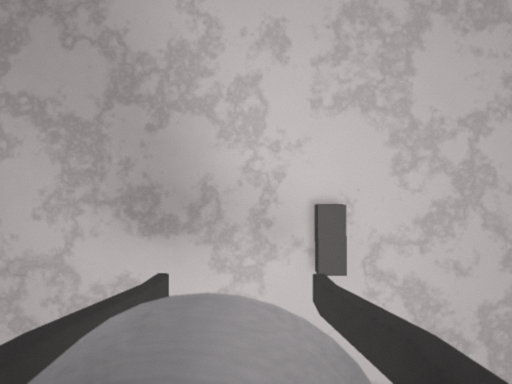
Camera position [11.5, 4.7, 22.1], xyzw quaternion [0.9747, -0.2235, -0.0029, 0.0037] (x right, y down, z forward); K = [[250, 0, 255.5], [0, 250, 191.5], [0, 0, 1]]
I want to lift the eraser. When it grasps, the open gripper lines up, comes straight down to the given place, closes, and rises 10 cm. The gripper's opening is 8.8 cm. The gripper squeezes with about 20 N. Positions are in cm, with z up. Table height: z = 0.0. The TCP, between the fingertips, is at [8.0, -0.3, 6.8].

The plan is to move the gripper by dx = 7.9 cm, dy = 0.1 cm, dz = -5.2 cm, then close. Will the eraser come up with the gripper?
No.

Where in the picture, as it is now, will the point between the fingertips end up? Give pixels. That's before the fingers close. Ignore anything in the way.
[331, 220]
